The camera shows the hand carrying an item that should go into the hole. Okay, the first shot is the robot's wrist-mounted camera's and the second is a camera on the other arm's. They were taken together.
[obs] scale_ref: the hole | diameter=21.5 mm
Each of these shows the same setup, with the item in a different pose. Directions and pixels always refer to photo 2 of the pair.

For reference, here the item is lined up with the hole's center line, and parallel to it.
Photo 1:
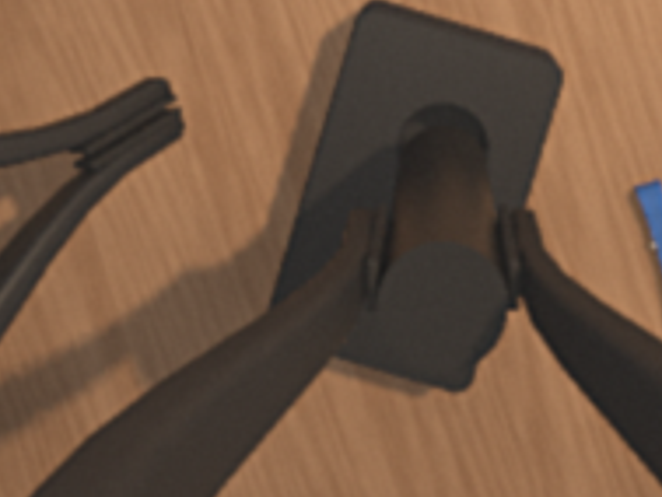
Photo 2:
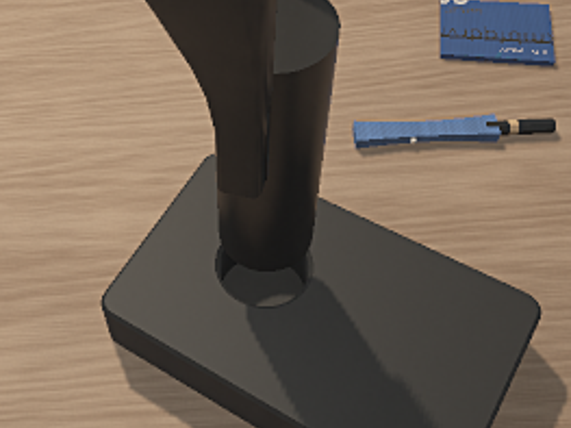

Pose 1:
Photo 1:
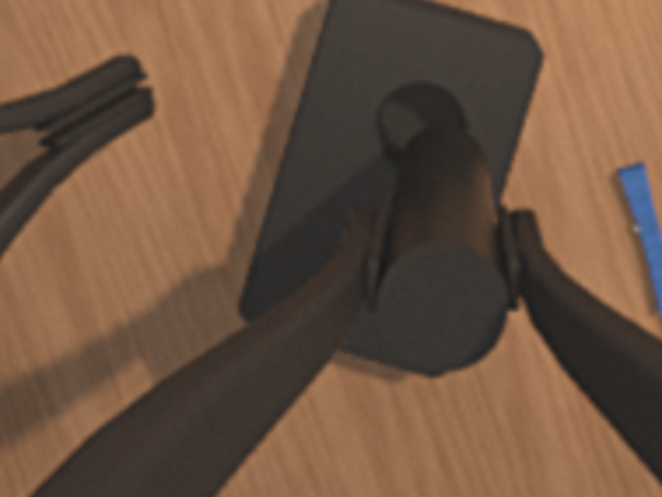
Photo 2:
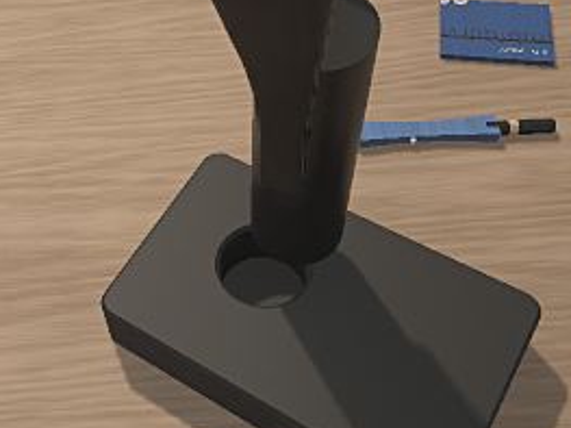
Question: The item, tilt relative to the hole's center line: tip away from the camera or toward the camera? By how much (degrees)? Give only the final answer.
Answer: 0°
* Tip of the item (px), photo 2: [296, 225]
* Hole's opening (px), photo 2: [263, 264]

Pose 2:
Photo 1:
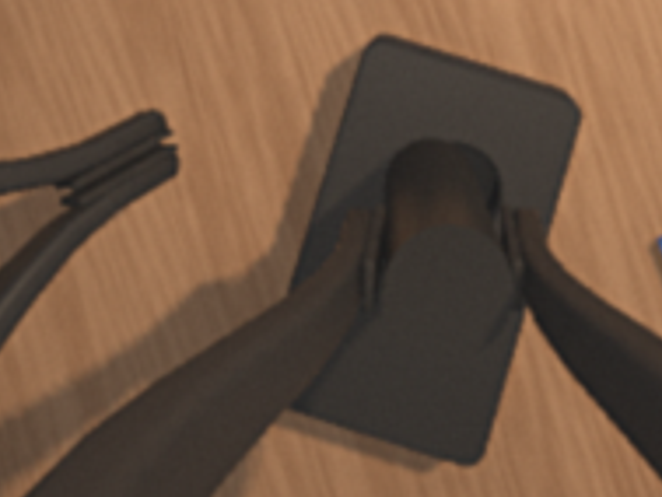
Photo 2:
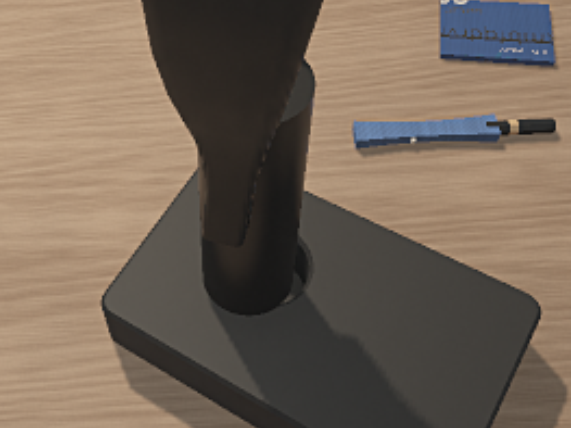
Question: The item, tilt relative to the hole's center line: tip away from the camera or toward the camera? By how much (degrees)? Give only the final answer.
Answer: Toward, 4°
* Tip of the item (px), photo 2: [247, 276]
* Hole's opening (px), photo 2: [263, 264]
